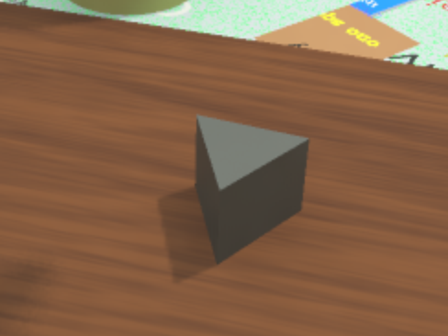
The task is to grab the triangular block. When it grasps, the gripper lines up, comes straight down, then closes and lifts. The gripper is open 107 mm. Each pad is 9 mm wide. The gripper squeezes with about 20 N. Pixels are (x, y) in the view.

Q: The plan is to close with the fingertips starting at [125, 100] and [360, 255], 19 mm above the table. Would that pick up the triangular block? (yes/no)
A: yes
